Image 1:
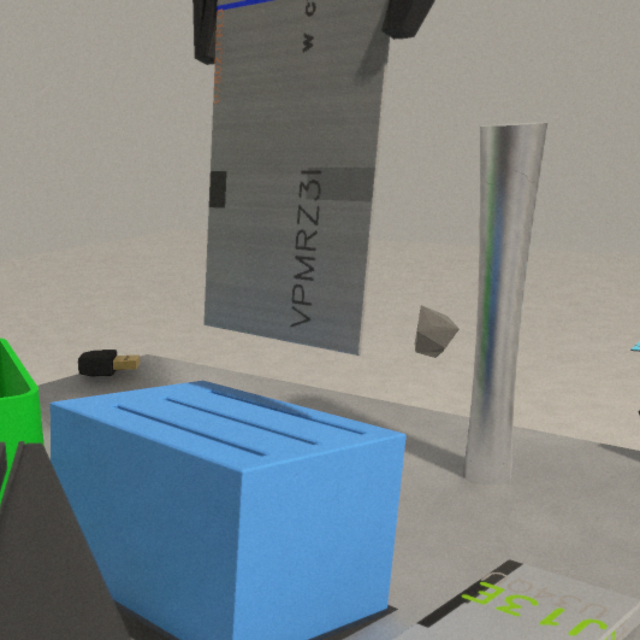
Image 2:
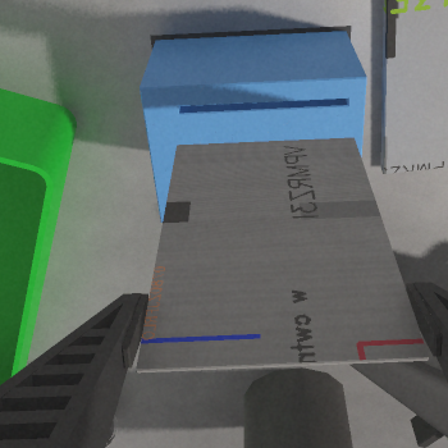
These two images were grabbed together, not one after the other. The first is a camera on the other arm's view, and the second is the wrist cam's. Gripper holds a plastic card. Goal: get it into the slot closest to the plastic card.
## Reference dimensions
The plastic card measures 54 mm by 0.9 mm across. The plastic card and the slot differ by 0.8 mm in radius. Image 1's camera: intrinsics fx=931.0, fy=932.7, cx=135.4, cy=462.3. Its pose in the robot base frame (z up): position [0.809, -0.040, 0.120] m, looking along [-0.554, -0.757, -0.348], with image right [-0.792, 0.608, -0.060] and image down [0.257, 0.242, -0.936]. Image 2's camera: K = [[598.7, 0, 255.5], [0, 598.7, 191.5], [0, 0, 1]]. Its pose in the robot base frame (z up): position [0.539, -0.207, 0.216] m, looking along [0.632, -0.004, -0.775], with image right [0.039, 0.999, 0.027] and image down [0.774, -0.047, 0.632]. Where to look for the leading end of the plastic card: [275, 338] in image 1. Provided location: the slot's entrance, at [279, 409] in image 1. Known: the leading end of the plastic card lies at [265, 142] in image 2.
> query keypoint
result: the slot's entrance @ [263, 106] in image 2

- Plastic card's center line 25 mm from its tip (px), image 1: [282, 237]
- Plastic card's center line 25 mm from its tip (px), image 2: [268, 186]
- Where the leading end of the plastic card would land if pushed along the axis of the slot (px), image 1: [270, 411]
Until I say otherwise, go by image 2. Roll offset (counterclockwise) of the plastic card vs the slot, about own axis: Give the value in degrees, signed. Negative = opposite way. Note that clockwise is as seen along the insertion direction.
0
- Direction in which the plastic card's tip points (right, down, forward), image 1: [-0.02, 0.96, 0.29]
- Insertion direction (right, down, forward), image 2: [-0.02, -0.55, 0.84]
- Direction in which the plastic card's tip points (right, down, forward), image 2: [-0.02, -0.55, 0.84]
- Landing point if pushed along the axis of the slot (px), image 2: [263, 115]
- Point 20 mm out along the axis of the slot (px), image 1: [284, 333]
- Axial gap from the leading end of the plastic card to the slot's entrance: 18.8 mm
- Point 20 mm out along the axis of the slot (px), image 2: [265, 134]
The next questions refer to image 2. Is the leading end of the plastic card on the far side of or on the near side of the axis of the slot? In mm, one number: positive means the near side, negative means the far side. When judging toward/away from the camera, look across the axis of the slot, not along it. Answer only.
-3.2
